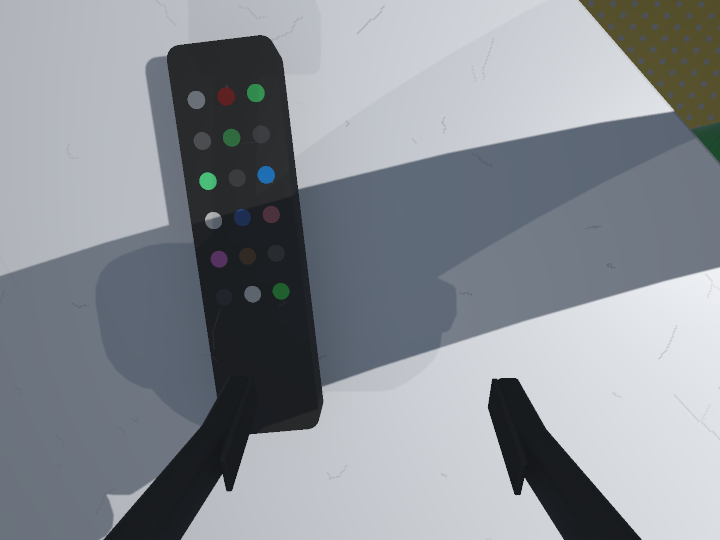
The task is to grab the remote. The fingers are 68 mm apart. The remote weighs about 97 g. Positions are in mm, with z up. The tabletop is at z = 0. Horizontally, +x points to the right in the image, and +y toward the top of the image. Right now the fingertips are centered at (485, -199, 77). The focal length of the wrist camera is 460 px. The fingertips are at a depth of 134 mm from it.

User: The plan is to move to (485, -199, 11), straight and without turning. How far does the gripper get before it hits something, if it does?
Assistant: About 58 mm

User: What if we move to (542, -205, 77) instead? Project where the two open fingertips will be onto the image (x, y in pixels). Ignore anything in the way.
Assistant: (451, 410) and (688, 412)

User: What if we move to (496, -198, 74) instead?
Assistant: (293, 384) and (523, 386)
